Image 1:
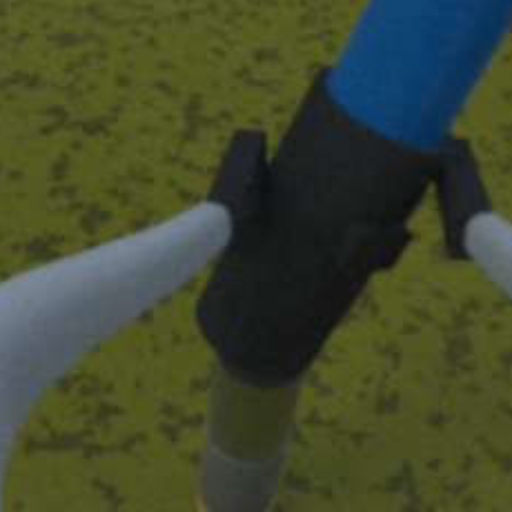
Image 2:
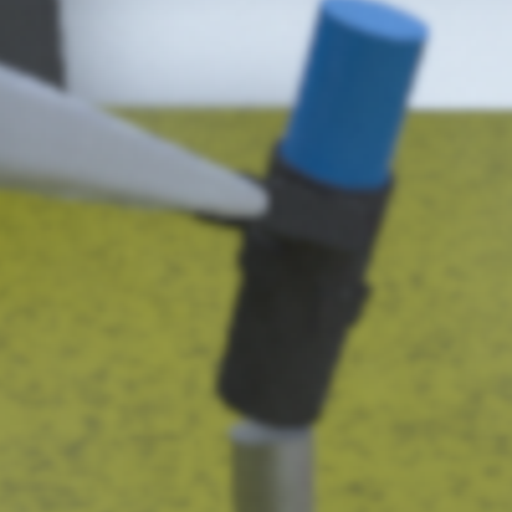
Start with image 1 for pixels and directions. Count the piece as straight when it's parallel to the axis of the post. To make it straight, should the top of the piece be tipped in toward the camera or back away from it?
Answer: It should be tipped 13 degrees in toward the camera.
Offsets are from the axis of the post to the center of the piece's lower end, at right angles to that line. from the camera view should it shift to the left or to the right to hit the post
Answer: to the right
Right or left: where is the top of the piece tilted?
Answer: right
